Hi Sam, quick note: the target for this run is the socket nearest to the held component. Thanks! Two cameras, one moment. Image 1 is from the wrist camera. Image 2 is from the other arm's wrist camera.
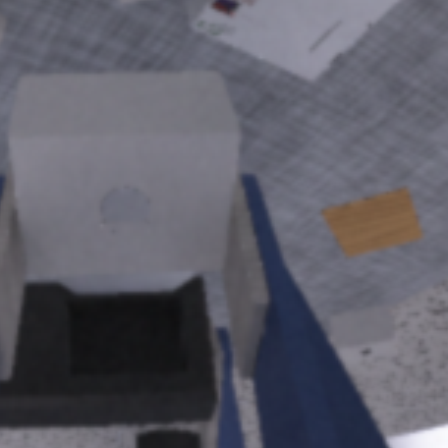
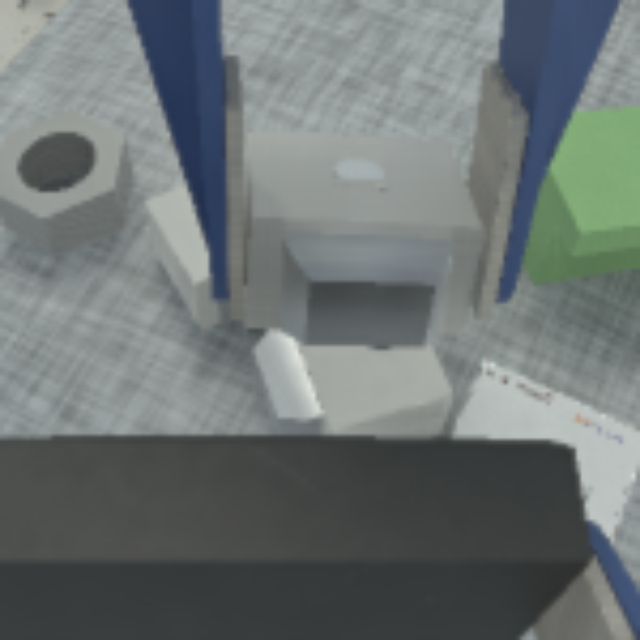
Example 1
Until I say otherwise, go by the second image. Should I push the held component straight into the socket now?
Not yet. Tilt the held component's back end 2.3 degrees to the right and 14.9 degrees nearer to the camera, pivoting on its tip. Then push it straight in.
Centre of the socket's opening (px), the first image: [125, 335]
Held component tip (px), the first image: [123, 270]
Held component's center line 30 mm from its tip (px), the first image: [122, 133]
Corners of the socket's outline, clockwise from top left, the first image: [66, 301], [180, 297], [188, 369], [66, 374]
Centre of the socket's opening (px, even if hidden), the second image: [388, 492]
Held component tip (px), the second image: [368, 315]
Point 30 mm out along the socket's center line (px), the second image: [369, 303]
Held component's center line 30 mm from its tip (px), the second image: [348, 204]
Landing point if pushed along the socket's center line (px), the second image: [385, 491]
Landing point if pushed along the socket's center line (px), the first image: [124, 335]
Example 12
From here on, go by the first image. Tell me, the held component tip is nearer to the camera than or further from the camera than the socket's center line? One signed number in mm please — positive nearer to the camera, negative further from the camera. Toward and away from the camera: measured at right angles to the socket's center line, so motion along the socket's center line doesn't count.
+0.1
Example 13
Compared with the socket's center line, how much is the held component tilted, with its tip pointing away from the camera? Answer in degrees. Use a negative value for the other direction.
-15.0
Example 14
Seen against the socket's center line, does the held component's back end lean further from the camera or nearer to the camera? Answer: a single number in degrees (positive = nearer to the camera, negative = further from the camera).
-15.0
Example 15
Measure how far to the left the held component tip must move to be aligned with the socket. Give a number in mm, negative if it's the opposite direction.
-0.4
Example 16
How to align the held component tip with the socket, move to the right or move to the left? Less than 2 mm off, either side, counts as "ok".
ok
